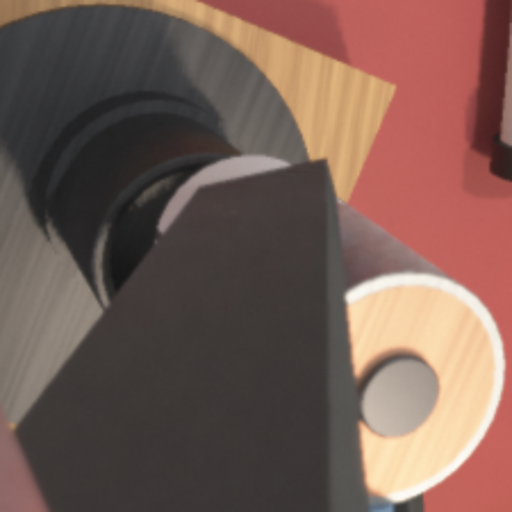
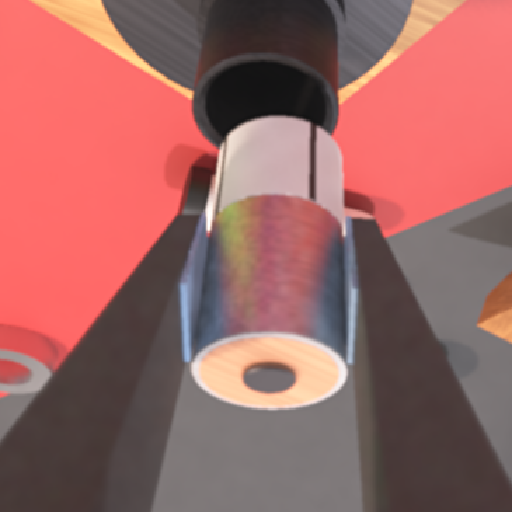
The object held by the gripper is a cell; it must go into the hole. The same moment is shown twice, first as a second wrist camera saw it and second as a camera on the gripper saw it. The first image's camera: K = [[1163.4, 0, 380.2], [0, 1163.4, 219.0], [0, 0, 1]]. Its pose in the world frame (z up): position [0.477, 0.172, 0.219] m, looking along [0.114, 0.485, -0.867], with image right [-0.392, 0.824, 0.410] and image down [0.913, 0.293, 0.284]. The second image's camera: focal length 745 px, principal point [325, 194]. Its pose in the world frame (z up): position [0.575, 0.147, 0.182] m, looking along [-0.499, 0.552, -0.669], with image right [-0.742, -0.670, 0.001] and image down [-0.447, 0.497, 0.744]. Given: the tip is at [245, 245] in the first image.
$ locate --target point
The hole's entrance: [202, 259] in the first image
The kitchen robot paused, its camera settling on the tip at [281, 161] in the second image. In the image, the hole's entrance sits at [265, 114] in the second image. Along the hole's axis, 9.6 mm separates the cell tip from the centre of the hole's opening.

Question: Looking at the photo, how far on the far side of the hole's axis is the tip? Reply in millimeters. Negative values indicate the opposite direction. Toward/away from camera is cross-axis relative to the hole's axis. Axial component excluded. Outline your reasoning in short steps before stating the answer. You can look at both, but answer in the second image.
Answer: The second image: tip at [281, 161], hole at [265, 114]
The first image: tip at [245, 245], hole at [202, 259]
Let g be the gap along the axis, d the offset away from the second image's camera, and s the offset to the right in the second image
s ≈ 4.0 mm
In the second image it looks 9.7 mm out along the axis: 0.67 g + 0.74 d - 0.01 s = 9.7
In the first image it looks 5.7 mm across the axis (right is positive): 0.91 d + 0.42 s = 5.7
Solving: g = 9.7 mm, d = 4.4 mm
Answer: 4.4

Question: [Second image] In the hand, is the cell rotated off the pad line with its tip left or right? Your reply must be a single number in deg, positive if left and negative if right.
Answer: 0

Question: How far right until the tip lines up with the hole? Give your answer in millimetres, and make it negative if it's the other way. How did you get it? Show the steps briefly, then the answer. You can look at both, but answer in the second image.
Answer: Tip at [281, 161], hole at [265, 114]
Gap along the axis ≈ 9.6 mm
Pushed straight in, it lands at [282, 130]
Its miss has a component of 18.3 px right
Scale that way ≈ 4.6 px/mm
Offset = 18.3 / 4.6 = 4.0 mm
Answer: -4.0

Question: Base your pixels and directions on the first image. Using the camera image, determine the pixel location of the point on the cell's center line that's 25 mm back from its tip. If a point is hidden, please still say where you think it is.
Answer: [308, 308]

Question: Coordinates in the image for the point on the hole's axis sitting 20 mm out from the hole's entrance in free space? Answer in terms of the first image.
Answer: [244, 307]

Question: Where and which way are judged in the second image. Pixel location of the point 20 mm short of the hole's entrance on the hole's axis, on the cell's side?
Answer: [260, 181]

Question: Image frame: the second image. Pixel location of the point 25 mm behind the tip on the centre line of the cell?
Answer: [276, 255]

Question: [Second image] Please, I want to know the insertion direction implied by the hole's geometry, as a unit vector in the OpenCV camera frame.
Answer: [0.00, -0.74, 0.67]

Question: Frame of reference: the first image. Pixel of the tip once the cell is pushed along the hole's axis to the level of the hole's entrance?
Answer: [225, 225]
